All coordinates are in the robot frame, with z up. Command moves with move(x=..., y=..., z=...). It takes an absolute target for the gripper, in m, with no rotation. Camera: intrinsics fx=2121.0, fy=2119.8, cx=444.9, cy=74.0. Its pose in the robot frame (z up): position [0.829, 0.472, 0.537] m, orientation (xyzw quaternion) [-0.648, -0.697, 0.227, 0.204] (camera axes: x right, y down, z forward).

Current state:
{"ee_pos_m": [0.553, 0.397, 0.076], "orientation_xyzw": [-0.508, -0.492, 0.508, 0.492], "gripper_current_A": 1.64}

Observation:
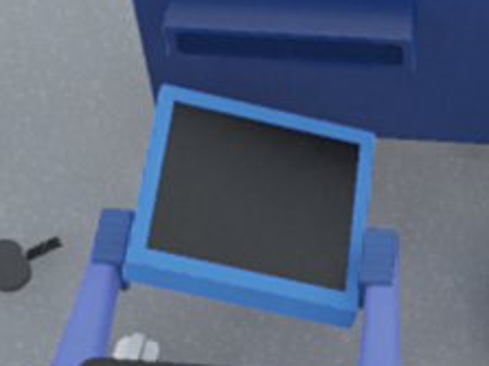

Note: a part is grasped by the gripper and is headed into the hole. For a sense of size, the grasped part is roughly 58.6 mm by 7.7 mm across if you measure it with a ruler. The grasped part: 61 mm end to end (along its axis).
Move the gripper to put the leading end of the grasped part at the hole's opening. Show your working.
Now at [0.553, 0.397, 0.076]
Move by [-0.011, 0.006, 0.017]
x: 0.553 - 0.011 = 0.542
y: 0.397 + 0.006 = 0.403
z: 0.076 + 0.017 = 0.093
Final answer: move(x=0.542, y=0.403, z=0.093)

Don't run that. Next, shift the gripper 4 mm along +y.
move(x=0.553, y=0.401, z=0.076)
